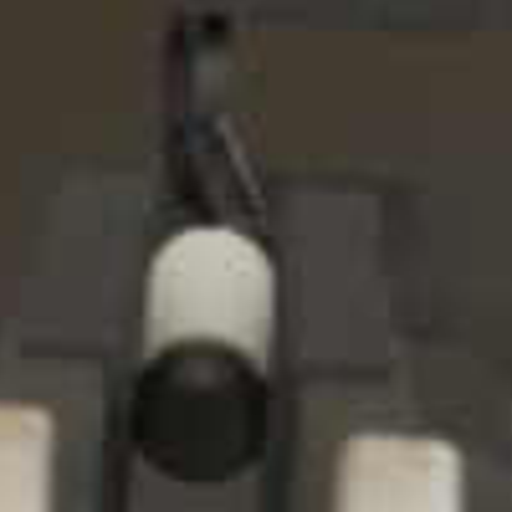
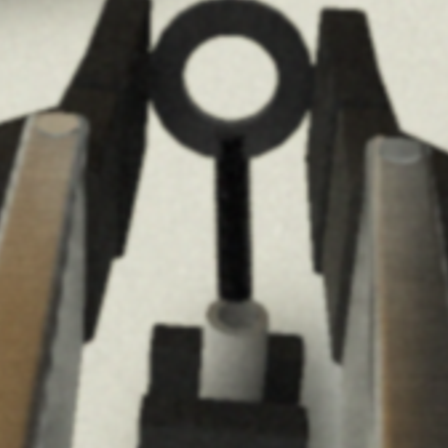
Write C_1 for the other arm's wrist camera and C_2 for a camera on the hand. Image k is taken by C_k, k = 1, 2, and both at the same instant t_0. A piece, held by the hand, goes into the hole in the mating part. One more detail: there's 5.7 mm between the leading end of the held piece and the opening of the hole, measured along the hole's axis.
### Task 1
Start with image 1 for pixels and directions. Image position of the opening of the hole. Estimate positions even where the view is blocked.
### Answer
x=211, y=284
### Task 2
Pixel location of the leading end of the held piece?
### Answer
x=242, y=252
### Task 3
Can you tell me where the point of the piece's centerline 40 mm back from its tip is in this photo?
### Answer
x=189, y=68
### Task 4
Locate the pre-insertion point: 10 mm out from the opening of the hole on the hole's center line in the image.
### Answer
x=215, y=238
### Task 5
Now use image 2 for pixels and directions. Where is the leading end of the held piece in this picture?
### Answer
x=234, y=295
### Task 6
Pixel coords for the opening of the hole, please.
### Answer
x=237, y=315
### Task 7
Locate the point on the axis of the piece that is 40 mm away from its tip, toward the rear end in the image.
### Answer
x=230, y=48
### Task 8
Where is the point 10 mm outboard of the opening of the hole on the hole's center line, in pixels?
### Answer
x=241, y=263
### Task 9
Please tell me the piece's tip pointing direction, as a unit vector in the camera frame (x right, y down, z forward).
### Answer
[0.03, 0.98, 0.21]
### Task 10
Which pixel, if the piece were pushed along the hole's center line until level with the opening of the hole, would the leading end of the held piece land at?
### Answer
x=232, y=325
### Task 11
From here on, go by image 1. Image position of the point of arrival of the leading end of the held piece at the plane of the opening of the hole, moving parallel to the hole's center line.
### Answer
x=241, y=279
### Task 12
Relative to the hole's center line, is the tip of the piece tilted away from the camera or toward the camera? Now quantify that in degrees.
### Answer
away, 5°
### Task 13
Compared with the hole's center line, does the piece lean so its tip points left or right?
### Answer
right
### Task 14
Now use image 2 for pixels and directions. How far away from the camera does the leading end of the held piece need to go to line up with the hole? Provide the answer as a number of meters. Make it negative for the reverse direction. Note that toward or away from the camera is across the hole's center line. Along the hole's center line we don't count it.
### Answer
0.003
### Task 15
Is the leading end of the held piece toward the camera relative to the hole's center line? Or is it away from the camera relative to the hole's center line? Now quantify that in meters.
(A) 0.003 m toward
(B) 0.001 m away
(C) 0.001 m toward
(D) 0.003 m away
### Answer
A
